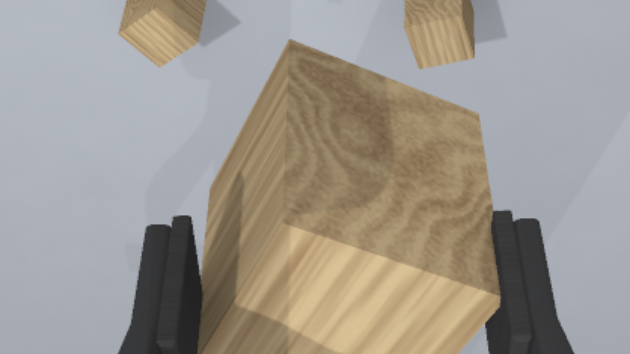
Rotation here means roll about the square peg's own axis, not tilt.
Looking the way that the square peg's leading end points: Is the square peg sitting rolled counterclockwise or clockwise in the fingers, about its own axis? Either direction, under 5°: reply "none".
Clockwise

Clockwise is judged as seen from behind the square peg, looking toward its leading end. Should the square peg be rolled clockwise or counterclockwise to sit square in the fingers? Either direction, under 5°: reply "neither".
Counterclockwise

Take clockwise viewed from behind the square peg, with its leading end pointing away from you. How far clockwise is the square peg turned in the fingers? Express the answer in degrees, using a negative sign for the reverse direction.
27
